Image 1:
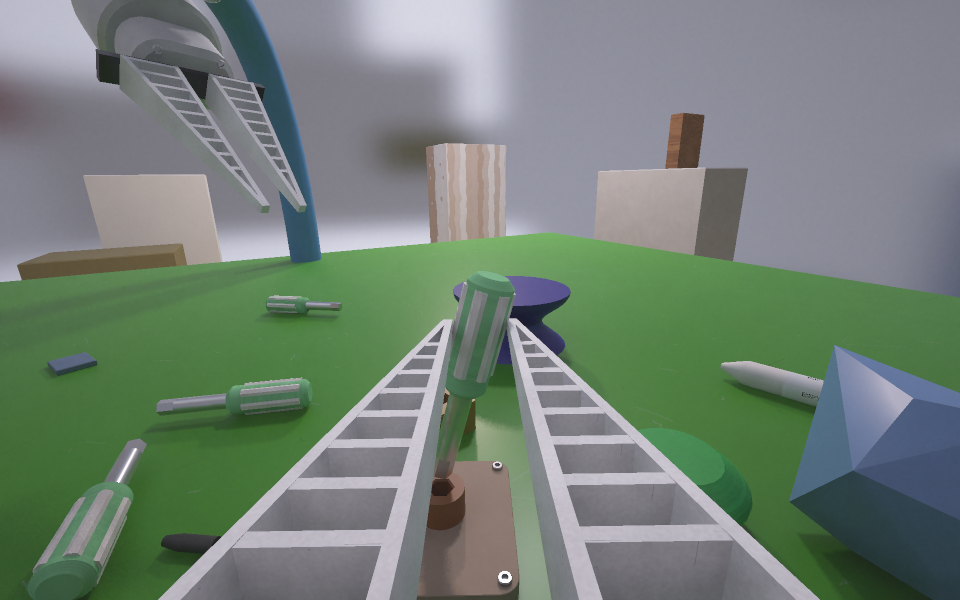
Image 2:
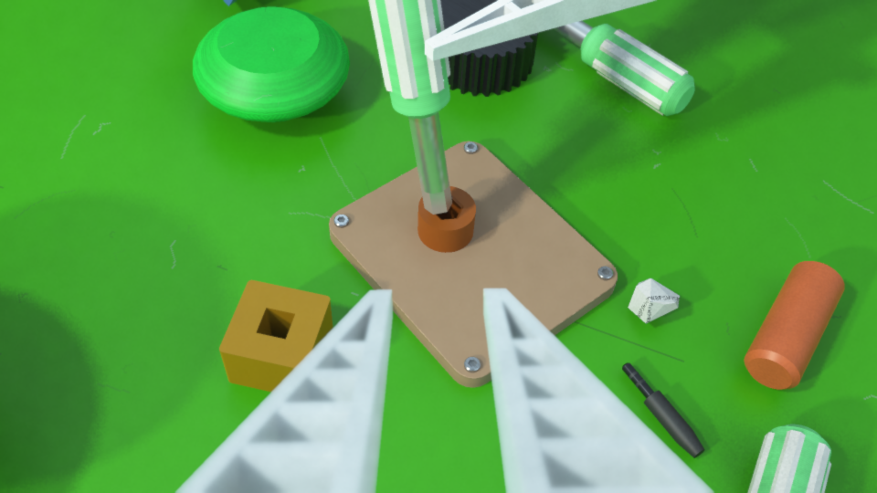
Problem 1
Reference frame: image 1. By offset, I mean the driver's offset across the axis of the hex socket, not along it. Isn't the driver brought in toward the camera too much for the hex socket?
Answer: No

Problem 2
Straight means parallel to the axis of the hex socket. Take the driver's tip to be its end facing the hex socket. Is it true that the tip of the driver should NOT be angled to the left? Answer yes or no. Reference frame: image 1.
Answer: yes
